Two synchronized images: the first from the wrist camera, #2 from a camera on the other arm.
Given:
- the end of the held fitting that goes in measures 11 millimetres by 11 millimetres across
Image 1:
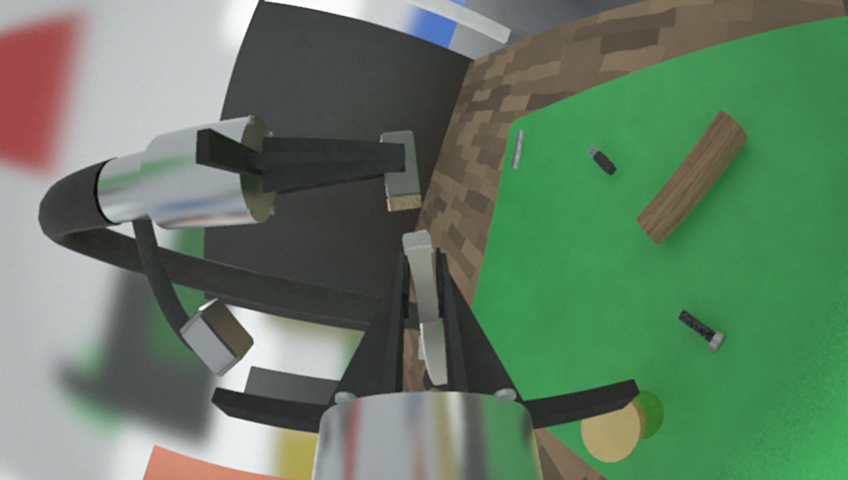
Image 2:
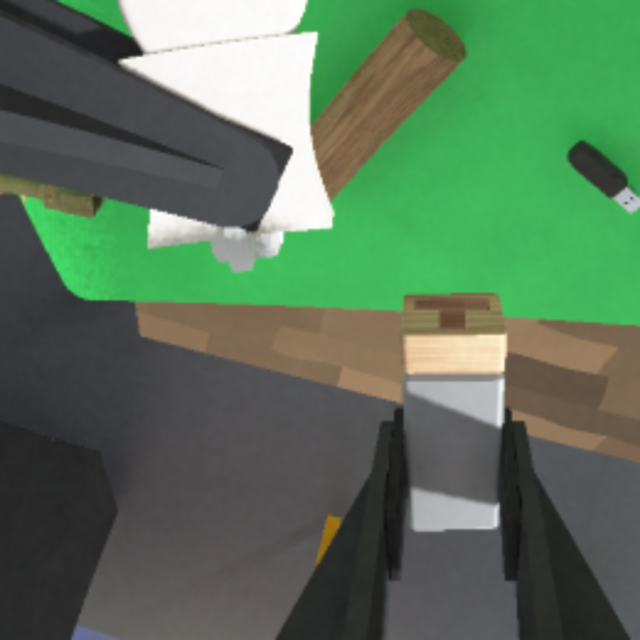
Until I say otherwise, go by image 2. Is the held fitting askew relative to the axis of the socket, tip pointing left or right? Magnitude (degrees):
Right, 2°

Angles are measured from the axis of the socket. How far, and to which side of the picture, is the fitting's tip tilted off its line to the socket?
2° to the right

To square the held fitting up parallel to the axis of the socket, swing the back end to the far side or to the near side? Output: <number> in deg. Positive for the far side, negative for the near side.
-3

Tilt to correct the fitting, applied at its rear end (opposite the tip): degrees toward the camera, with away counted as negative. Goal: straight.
3°

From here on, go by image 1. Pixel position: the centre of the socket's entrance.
[404, 209]

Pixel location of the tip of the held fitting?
[415, 232]

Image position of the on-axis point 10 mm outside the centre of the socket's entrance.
[407, 228]

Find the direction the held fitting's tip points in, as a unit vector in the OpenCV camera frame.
[-0.17, -0.98, -0.09]

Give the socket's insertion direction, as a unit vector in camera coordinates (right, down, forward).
[-0.12, -0.99, -0.12]

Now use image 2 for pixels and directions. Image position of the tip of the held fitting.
[246, 261]

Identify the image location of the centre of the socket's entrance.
[452, 313]

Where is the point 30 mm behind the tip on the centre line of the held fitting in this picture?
[222, 67]

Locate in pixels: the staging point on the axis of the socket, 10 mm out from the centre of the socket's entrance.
[452, 253]

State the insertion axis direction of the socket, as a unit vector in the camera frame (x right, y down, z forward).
[0.00, 0.86, 0.51]

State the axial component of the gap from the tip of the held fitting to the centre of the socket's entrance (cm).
0.94 cm

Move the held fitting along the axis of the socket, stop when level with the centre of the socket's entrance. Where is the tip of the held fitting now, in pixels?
[253, 316]

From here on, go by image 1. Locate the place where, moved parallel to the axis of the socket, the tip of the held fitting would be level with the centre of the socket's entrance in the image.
[412, 209]
